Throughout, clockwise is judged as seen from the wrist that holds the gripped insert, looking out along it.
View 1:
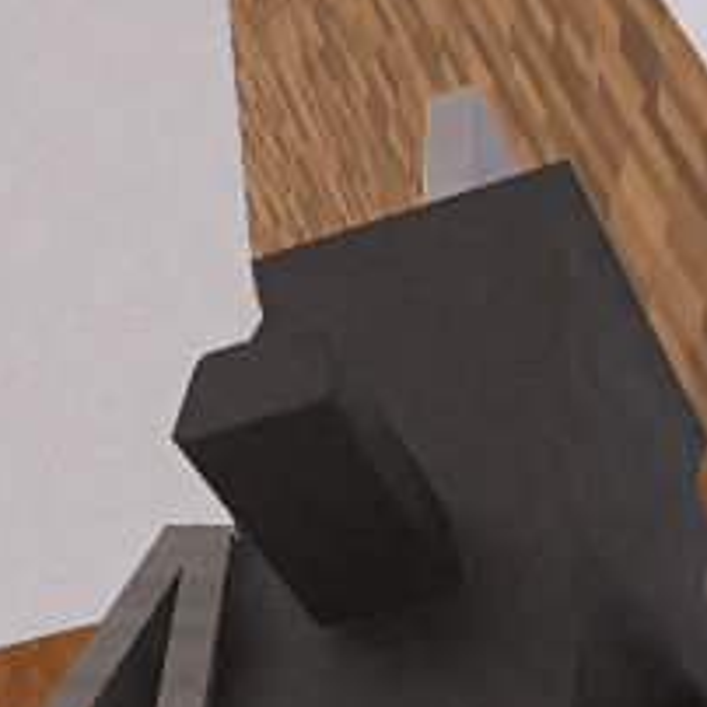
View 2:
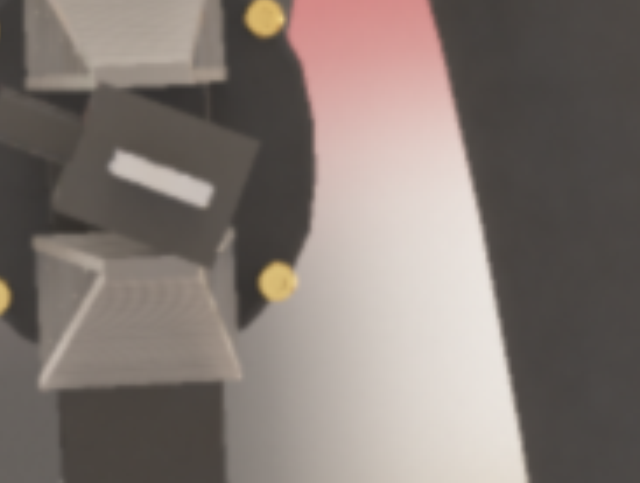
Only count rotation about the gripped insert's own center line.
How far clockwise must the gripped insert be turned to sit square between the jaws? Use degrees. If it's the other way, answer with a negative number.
24
